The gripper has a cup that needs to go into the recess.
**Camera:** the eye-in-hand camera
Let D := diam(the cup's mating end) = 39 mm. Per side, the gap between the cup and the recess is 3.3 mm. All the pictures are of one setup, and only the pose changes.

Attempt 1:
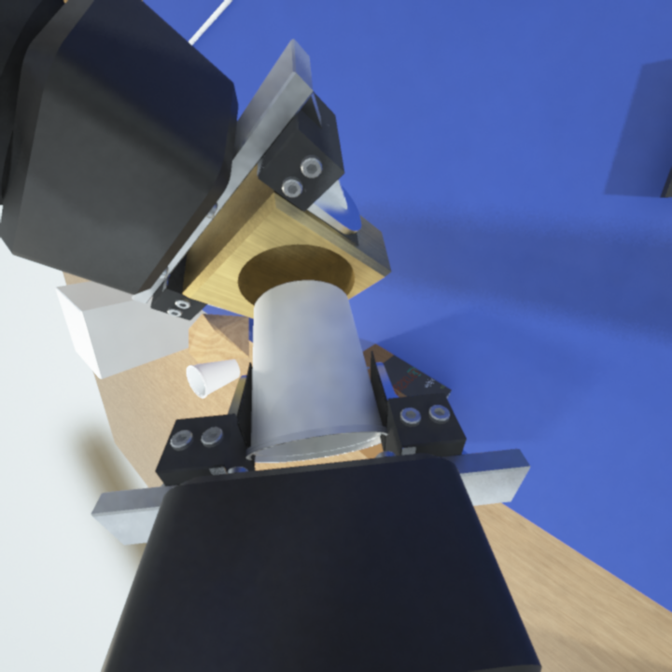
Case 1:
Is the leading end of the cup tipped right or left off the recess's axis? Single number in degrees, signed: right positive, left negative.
-2
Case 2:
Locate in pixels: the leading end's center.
(302, 310)
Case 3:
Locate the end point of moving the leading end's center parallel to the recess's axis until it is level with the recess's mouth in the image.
(301, 298)
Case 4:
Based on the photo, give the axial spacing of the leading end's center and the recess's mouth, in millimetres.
5.7

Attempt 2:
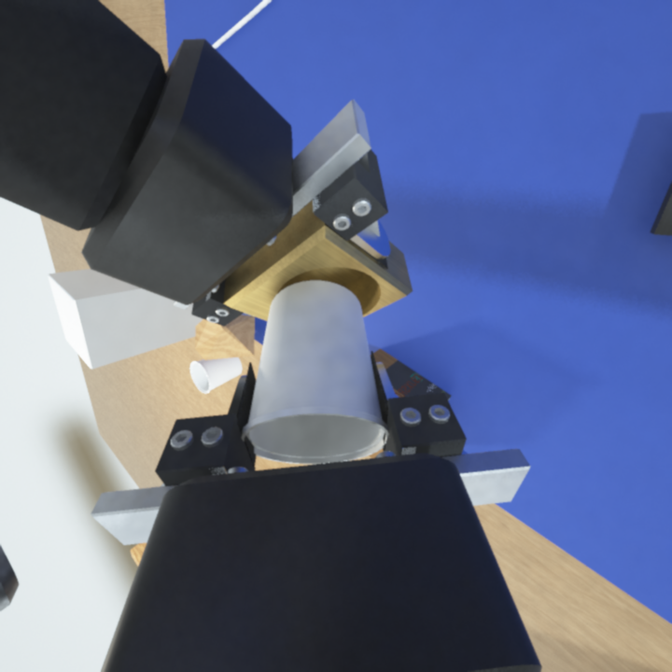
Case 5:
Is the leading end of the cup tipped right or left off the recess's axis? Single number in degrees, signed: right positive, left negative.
3
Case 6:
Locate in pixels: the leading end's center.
(316, 314)
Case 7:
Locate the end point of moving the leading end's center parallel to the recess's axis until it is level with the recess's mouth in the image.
(315, 302)
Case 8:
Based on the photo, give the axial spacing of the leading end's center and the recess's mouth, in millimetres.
6.2

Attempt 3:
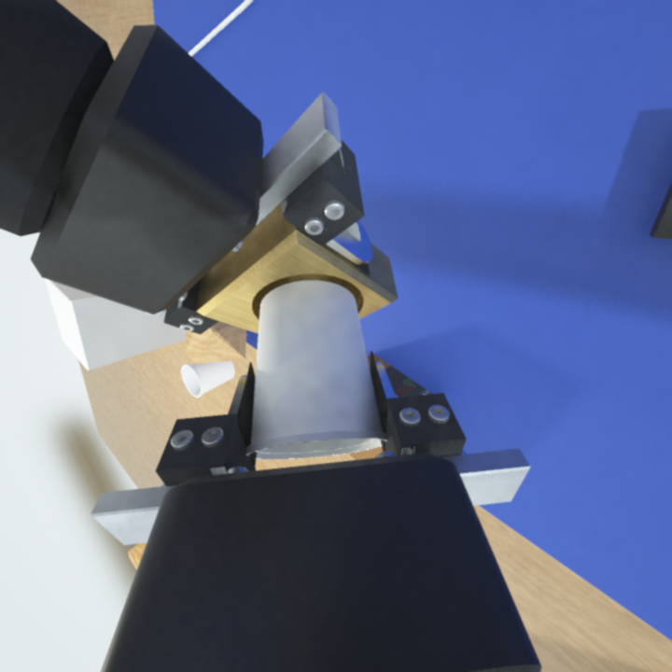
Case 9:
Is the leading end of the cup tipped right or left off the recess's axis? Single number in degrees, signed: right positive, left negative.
0
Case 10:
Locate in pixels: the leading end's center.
(308, 308)
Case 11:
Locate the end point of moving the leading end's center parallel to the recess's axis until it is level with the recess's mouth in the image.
(308, 308)
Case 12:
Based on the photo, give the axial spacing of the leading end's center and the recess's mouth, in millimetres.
0.3

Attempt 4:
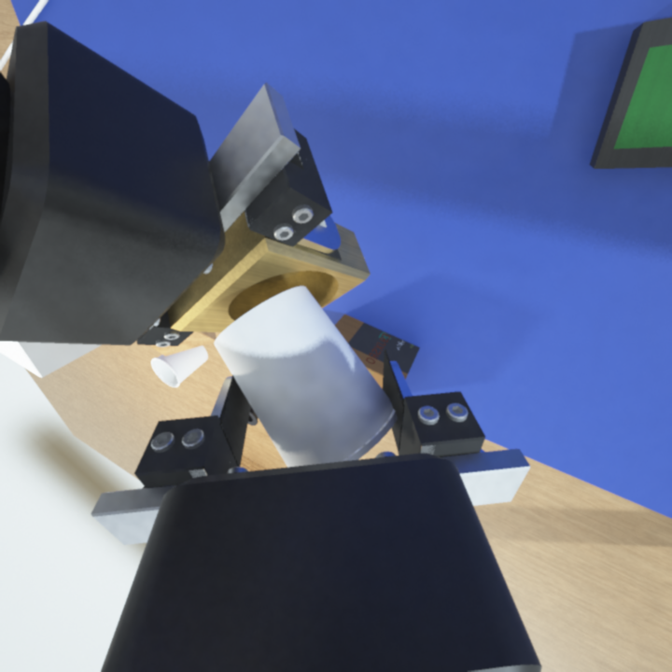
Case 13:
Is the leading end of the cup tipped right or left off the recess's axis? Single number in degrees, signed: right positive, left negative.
-17
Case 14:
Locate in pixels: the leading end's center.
(262, 316)
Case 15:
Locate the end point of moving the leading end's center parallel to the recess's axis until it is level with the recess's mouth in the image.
(257, 299)
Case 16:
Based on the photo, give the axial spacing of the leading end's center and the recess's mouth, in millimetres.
7.2
